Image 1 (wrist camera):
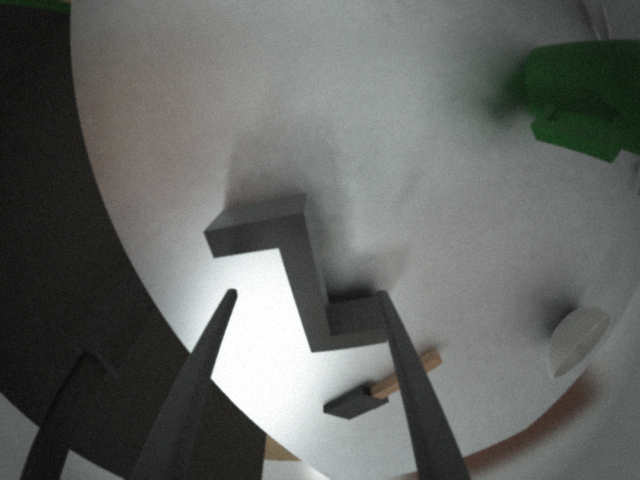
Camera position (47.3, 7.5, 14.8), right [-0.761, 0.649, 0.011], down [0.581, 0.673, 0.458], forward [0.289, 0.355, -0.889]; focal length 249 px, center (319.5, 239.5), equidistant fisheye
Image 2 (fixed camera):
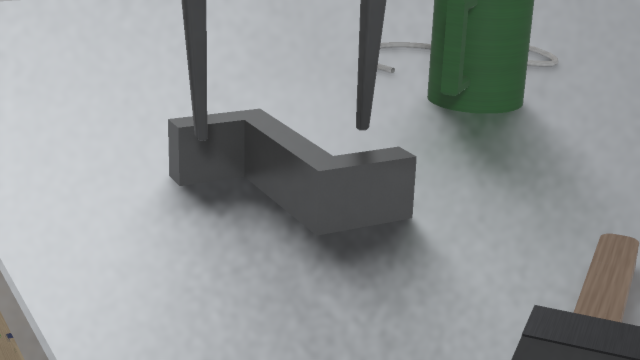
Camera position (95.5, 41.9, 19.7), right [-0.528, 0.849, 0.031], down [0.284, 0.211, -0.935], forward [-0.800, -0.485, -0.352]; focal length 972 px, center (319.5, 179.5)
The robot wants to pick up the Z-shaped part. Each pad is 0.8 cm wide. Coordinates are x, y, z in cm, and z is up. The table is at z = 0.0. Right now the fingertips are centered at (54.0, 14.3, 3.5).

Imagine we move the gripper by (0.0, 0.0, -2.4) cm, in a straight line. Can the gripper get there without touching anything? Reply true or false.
true
